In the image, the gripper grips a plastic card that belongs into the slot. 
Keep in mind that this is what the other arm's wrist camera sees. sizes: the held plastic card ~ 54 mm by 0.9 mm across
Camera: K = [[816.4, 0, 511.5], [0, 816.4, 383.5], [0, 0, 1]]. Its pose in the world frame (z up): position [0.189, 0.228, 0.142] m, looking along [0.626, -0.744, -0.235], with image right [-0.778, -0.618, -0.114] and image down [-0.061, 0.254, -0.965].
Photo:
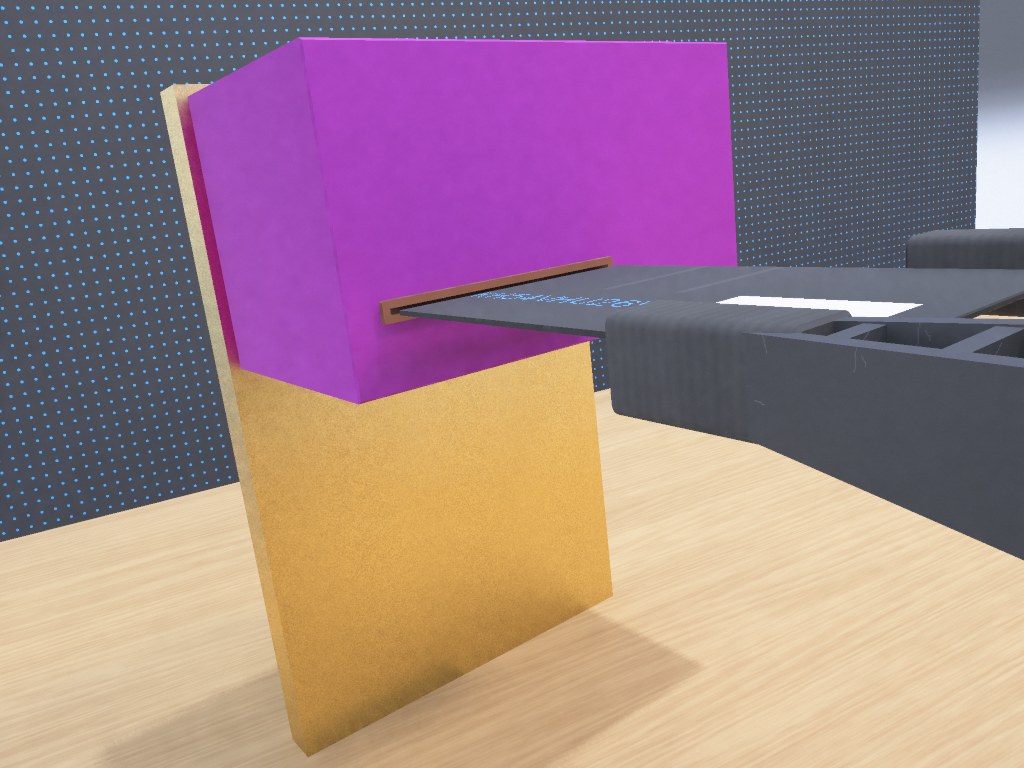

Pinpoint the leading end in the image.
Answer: (518, 287)
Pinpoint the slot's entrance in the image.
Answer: (509, 287)
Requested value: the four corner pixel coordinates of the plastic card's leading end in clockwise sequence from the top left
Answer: (405, 308), (612, 265), (612, 270), (406, 313)
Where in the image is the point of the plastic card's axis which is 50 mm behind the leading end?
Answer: (726, 297)
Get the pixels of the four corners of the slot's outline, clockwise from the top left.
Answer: (395, 307), (604, 264), (604, 270), (396, 314)
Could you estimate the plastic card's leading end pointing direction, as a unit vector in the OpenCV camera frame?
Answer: [-0.61, -0.12, 0.79]
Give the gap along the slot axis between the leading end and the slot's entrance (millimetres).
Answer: 3.0 mm
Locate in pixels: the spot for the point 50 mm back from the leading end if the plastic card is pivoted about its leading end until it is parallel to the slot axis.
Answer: (726, 297)
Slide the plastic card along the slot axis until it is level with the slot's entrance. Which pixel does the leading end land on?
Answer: (509, 287)
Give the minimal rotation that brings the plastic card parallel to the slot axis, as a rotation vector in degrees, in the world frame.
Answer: [0, 0, 0]
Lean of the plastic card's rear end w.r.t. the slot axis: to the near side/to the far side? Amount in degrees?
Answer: 0 degrees
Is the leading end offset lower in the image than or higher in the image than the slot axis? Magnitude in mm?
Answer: 0.0 mm
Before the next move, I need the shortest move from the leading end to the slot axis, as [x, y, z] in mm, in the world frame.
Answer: [0.0, 0.0, 0.0]
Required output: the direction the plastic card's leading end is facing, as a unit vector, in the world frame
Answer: [0.97, -0.24, 0.00]
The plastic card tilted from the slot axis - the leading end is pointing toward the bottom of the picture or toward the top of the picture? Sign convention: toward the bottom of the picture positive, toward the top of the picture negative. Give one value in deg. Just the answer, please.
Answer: 0
